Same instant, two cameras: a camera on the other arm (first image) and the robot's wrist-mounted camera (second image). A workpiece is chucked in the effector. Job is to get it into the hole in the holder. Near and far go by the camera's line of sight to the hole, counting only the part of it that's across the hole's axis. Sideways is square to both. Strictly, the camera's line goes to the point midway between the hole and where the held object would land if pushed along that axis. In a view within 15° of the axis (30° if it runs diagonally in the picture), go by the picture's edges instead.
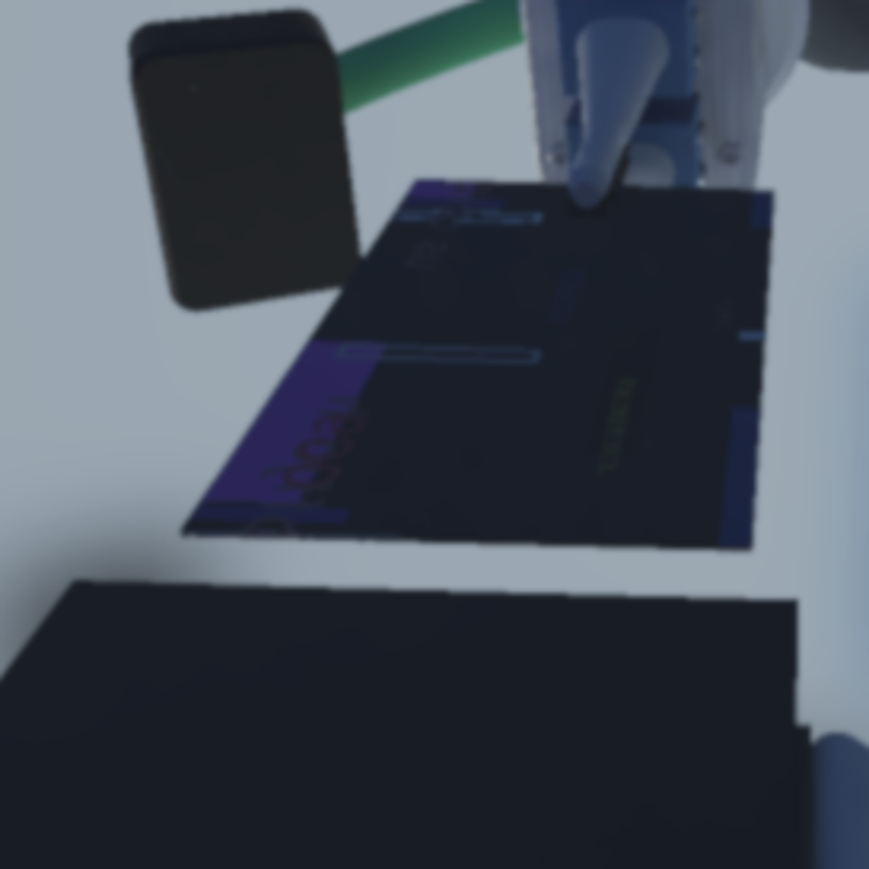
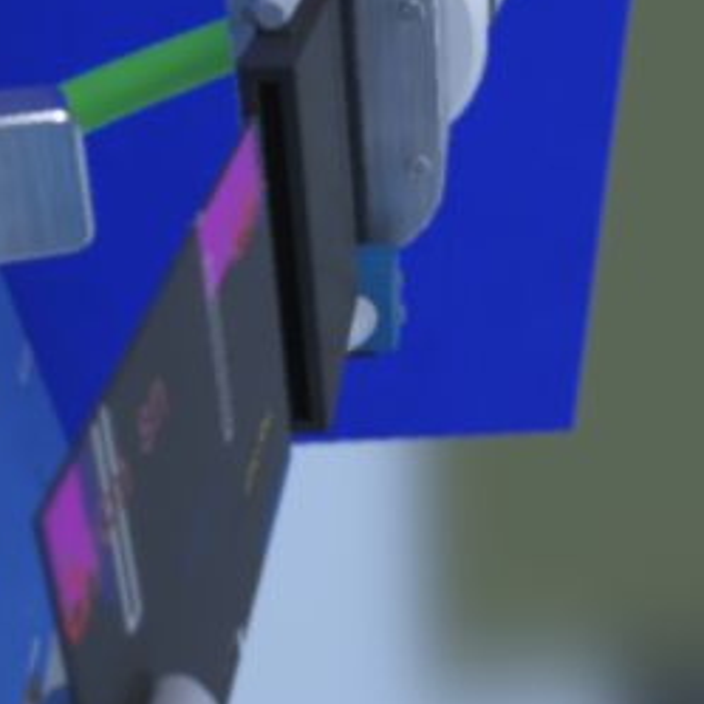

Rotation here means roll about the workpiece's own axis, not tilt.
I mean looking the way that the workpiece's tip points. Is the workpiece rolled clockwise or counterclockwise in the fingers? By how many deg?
2° counterclockwise
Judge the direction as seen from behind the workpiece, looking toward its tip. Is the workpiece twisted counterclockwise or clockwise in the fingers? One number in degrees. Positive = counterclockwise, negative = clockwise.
2
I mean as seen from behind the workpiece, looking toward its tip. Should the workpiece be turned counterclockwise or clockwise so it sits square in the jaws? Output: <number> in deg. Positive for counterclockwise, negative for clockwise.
-2
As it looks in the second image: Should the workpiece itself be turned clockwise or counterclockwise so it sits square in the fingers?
Clockwise
